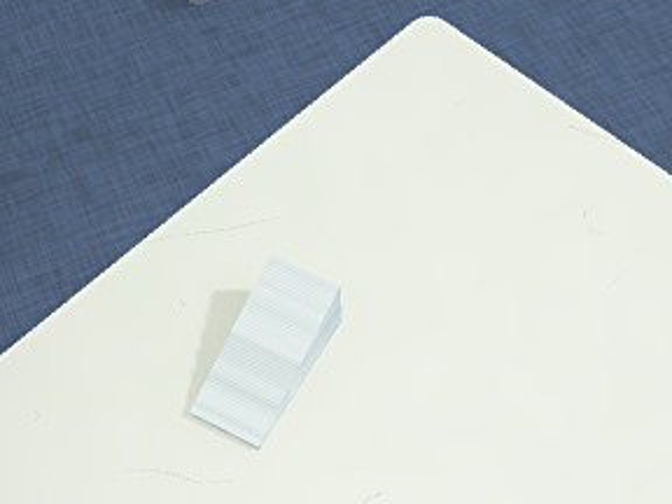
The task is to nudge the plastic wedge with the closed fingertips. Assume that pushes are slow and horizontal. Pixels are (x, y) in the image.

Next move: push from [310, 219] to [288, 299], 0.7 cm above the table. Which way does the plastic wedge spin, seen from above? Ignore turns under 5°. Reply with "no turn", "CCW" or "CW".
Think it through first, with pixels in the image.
In the image, it goes mostly down.
The center of mass is at [277, 340].
The push's line passes through the center of mass.
Pushing down, through the center of mass, slides it with almost no turn.
Answer: no turn
